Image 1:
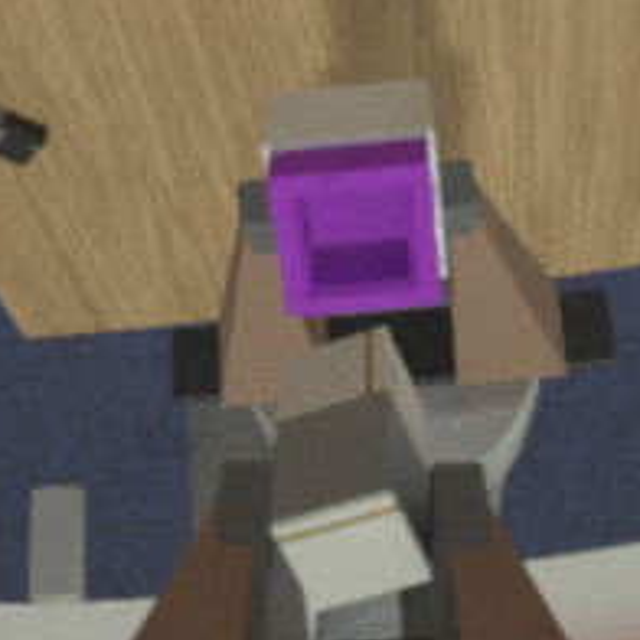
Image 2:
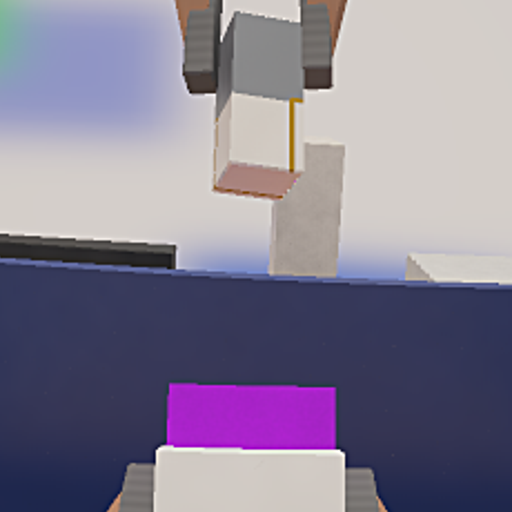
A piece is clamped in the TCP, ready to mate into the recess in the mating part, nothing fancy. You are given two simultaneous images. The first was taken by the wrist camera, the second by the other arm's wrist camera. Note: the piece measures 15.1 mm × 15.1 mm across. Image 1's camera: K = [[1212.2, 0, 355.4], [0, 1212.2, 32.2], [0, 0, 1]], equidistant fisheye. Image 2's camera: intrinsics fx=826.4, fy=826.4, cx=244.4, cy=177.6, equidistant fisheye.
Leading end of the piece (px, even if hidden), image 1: [354, 382]
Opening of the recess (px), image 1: [356, 243]
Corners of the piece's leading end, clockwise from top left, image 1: [287, 358], [383, 327], [419, 404], [326, 433]
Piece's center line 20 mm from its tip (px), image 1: [353, 470]
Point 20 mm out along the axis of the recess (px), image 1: [355, 303]
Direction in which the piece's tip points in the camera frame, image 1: [0.00, -0.31, 0.95]
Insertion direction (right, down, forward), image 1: [0.00, -0.32, 0.95]
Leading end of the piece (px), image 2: [256, 183]
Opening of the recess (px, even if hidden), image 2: [251, 398]
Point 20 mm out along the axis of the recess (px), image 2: [254, 294]
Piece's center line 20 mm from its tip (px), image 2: [258, 97]
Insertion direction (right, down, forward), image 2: [-0.02, 0.91, -0.41]
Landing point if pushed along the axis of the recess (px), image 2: [251, 399]
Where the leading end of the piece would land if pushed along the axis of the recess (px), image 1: [355, 237]

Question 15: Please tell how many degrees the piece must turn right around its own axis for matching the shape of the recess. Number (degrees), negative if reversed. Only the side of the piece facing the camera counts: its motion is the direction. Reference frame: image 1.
16

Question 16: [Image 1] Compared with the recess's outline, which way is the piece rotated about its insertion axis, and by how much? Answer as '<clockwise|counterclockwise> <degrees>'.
counterclockwise 16

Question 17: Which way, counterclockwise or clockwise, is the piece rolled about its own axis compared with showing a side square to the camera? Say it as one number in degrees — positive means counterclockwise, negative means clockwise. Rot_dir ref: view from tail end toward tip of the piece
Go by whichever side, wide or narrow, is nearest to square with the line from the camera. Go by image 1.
22

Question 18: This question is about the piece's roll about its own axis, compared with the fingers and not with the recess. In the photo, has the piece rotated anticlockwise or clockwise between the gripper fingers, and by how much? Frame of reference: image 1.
It has rotated 22° anticlockwise between the fingers.

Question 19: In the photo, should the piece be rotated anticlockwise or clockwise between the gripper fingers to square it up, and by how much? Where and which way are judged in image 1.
It should be rotated 22° clockwise between the fingers.

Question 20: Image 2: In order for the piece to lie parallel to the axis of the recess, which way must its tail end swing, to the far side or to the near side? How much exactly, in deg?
1° to the near side

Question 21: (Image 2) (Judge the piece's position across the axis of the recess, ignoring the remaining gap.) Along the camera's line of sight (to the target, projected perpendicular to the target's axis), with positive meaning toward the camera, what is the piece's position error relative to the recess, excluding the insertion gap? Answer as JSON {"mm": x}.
{"mm": -1.1}

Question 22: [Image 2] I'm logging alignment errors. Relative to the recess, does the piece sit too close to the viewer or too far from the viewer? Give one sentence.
It sits too far from the viewer.
